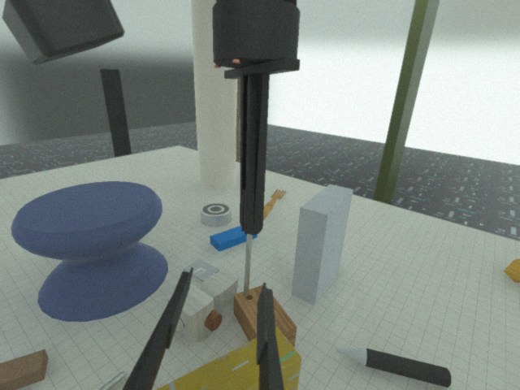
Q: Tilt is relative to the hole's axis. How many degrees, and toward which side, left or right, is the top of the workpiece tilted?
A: 2 degrees, right

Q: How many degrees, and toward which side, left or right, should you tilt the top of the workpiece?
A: 2 degrees, left

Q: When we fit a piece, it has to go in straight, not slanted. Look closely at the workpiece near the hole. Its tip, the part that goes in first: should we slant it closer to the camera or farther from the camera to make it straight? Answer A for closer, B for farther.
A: B

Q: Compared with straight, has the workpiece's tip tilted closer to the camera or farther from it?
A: Closer to the camera.

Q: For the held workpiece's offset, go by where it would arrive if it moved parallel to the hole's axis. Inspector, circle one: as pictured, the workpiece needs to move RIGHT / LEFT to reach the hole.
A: Right

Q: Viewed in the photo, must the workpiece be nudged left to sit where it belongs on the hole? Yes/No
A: No

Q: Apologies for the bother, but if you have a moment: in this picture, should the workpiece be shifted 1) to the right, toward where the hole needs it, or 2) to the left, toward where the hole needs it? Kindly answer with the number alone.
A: 1
